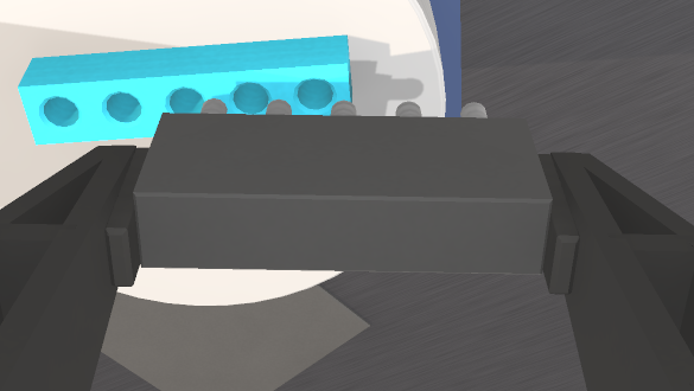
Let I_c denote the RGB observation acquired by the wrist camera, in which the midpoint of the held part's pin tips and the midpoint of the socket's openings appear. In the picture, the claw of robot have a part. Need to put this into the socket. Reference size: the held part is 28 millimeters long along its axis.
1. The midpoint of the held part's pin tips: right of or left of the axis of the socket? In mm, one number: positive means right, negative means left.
19.4
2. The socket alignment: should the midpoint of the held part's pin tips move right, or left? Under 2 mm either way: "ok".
left
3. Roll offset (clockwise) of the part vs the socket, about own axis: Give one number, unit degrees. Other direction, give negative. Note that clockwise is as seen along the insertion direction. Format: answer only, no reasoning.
5
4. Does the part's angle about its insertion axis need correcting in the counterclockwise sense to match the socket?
Yes.
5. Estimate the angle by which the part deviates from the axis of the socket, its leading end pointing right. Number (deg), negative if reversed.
1
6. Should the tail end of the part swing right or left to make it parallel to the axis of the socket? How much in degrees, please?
right, 1°
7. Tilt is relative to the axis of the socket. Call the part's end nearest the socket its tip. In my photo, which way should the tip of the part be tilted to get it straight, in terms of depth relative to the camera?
Toward the camera
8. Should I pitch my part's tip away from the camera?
No.
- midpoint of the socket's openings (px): [186, 105]
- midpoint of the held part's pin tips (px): [343, 111]
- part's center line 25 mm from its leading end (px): [341, 219]
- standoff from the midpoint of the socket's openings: 0.4 mm
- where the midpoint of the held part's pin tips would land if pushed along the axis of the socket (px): [343, 109]
